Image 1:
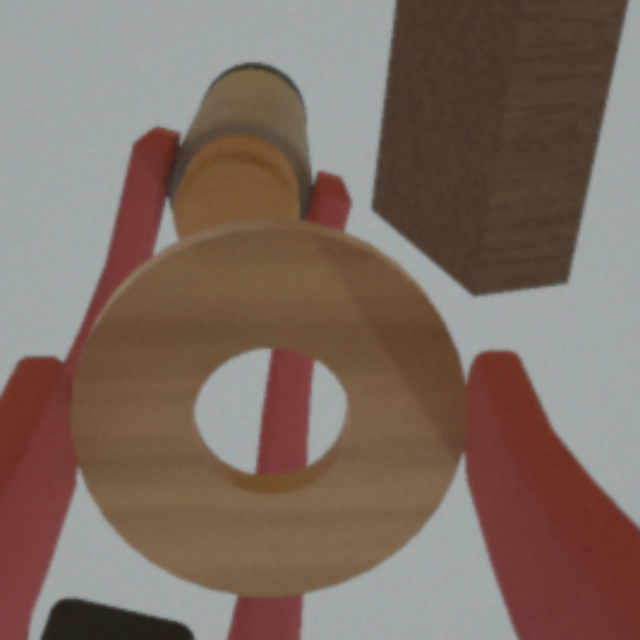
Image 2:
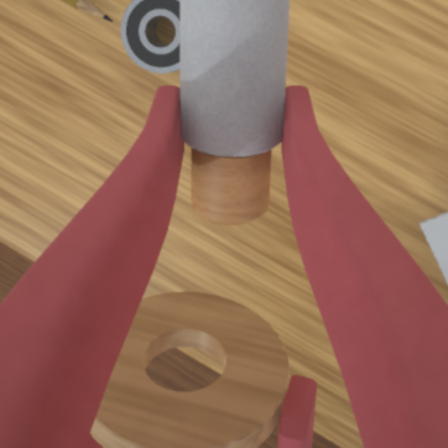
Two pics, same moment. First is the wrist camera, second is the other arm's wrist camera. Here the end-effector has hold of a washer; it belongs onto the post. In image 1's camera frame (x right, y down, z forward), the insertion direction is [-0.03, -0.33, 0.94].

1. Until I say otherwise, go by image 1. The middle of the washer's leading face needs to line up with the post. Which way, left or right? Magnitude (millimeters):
Left, 5.8 mm
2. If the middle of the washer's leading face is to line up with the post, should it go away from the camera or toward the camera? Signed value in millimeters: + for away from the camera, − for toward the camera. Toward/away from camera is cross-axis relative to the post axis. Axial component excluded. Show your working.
Image 1: leading end at (270, 406), post at (236, 217)
Image 2: leading end at (185, 358), post at (230, 207)
Let g be the gap along the axis, d the offset away from image 1's camera, and s the offset to the right in image 1
s ≈ 5.8 mm
In image 1 it looks 18.6 mm out along the axis: 0.23 g + 0.97 d - 0.09 s = 18.6
In image 2 it looks 28.5 mm out along the axis: 0.87 g + 0.48 d - 0.08 s = 28.5
Solving: g = 25.8 mm, d = 13.6 mm
Final answer: -13.6
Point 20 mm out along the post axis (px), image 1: (228, 260)
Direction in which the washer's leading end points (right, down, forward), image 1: [-0.07, -0.33, 0.94]
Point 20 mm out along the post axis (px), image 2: (228, 292)
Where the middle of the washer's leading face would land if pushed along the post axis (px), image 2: (184, 241)
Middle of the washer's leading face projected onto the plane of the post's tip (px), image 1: (273, 328)
